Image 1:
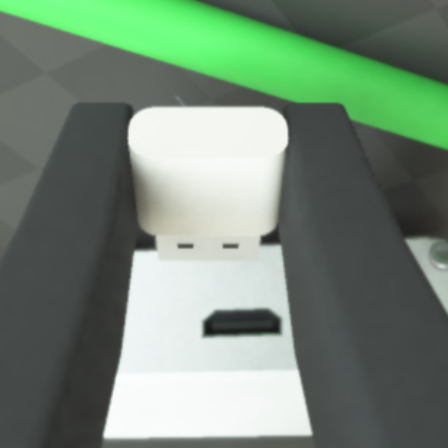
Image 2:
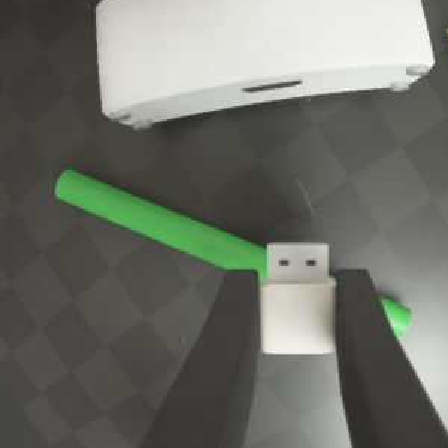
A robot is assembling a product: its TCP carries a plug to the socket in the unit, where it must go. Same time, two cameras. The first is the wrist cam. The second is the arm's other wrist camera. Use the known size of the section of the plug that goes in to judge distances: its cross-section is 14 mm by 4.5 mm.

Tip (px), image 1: (208, 247)
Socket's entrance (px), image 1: (241, 322)
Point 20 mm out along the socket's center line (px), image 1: (227, 270)
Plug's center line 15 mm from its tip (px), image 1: (208, 187)
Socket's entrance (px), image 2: (272, 86)
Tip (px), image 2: (297, 243)
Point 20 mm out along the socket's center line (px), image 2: (284, 163)
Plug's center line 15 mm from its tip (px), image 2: (297, 304)
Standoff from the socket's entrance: 39.6 mm
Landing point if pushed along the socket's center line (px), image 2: (272, 79)
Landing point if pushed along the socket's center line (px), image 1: (240, 358)
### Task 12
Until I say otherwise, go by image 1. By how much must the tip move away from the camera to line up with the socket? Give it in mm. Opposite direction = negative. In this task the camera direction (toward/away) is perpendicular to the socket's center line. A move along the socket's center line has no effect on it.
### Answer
+6.5
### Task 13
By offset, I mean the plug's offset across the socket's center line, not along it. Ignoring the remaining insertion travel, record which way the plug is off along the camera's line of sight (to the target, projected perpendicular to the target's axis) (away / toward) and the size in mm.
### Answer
Toward, 6.5 mm
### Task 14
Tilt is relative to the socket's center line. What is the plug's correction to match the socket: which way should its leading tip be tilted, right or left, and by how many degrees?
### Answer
Right, 8 degrees
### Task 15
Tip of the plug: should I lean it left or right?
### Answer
Right.
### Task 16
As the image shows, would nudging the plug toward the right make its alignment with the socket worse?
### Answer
No
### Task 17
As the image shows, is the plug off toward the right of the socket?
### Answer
No
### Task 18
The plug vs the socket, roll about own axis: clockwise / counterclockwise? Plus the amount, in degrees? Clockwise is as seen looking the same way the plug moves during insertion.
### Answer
2 degrees counterclockwise
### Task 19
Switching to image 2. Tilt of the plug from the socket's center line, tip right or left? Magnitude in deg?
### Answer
8 degrees right
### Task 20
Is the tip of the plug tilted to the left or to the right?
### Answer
The tip is tilted to the right.
